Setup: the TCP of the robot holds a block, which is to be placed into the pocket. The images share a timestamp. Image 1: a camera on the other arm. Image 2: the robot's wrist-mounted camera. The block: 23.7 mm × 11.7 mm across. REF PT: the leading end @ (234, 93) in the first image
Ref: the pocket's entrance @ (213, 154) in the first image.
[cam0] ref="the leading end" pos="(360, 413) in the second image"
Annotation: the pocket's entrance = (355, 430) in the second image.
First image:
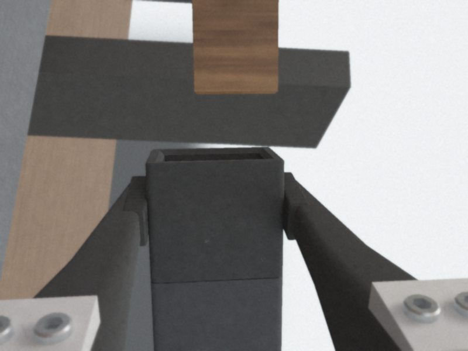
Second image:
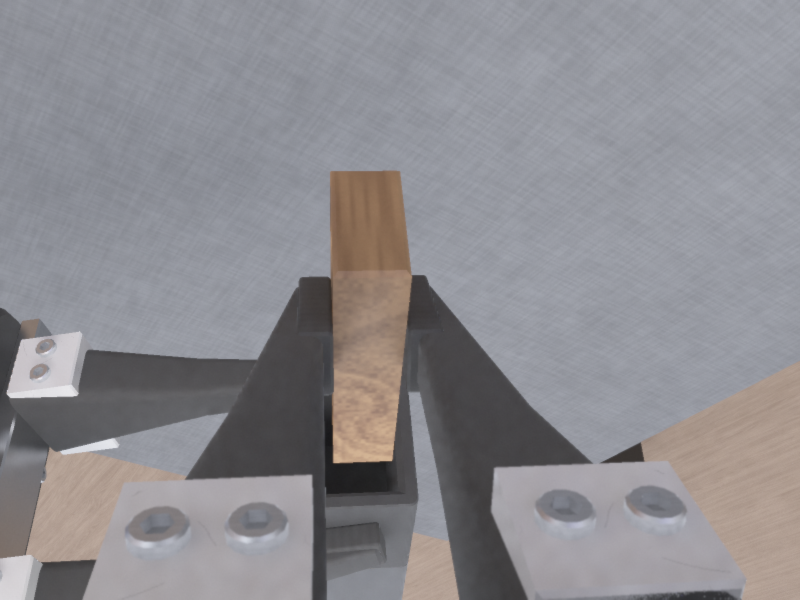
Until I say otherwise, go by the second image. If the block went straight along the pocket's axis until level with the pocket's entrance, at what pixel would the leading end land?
(358, 455)

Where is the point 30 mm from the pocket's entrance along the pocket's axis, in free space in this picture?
(357, 354)

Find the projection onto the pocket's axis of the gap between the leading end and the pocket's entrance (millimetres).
18 mm

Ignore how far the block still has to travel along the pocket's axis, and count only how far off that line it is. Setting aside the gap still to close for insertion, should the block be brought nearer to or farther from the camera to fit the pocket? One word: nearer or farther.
farther

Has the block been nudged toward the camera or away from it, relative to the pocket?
Toward it

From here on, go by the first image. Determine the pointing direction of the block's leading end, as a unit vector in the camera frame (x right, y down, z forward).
[0.01, 0.98, 0.20]

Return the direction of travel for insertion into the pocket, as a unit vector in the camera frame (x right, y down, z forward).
[0.01, 0.98, 0.20]

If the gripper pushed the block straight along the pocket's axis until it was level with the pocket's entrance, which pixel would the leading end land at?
(235, 153)

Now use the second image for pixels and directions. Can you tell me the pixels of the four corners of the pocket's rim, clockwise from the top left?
(315, 378), (389, 375), (398, 488), (316, 491)

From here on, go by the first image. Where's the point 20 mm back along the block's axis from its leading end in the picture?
(234, 22)

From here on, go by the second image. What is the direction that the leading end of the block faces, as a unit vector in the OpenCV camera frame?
[-0.06, 0.64, 0.77]

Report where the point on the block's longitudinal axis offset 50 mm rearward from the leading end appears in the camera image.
(367, 250)

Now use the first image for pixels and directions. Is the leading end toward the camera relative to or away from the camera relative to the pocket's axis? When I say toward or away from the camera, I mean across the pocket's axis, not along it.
away
